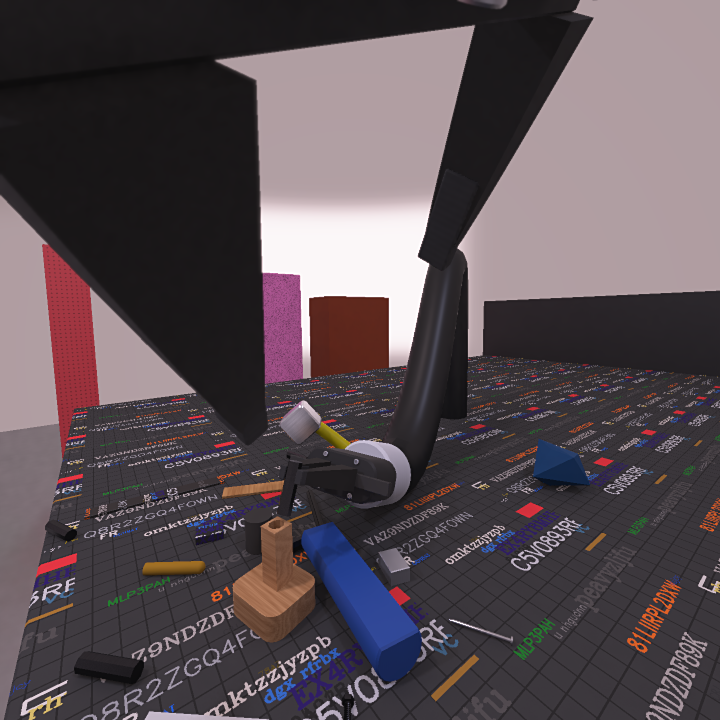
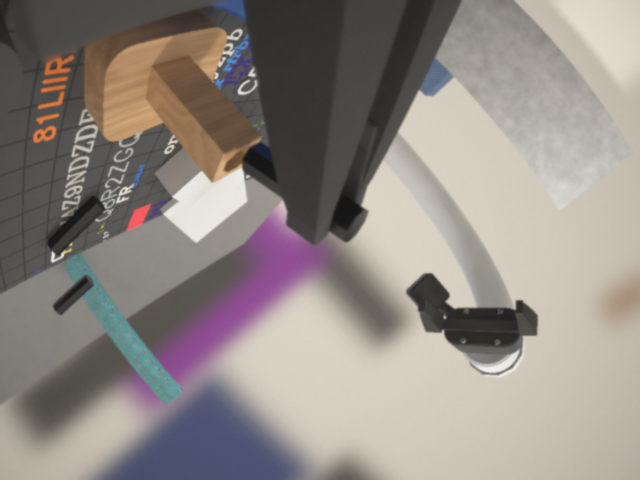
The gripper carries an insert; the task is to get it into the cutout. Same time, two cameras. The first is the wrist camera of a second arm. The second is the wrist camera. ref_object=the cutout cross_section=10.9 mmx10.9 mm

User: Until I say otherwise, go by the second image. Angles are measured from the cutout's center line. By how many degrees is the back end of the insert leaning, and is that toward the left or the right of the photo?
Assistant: 12°, toward the right.
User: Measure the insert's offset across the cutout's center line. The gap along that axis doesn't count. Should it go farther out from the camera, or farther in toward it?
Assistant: Farther out from the camera, 5.2 mm.
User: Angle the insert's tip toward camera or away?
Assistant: toward
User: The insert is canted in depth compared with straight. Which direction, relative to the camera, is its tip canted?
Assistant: Away from the camera
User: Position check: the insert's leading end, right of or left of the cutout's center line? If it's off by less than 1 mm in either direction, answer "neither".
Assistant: right
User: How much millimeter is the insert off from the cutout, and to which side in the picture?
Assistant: 4.6 mm to the right
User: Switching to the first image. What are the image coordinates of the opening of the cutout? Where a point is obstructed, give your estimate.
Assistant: (276, 524)
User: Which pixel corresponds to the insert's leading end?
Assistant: (283, 513)
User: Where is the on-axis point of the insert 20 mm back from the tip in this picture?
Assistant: (290, 486)
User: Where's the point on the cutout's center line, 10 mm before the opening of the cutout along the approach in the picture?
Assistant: (275, 511)
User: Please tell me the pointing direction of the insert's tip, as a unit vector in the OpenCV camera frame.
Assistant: [-0.20, 0.96, -0.21]
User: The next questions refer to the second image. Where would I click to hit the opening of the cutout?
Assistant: (237, 160)
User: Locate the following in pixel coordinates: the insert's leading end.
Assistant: (254, 157)
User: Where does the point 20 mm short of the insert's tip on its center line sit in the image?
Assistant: (303, 190)
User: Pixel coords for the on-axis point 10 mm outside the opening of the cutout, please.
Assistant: (256, 182)
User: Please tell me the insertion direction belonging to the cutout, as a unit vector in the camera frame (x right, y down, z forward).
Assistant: [-0.65, -0.76, 0.02]
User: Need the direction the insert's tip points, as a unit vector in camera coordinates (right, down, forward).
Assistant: [-0.77, -0.56, 0.31]
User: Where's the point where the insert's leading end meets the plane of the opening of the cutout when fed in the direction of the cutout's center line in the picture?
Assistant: (244, 146)
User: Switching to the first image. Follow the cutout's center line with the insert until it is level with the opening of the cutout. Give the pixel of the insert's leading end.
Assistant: (284, 520)
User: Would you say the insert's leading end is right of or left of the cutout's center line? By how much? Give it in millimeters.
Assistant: 5.7 mm right
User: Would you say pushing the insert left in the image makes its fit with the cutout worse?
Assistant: No
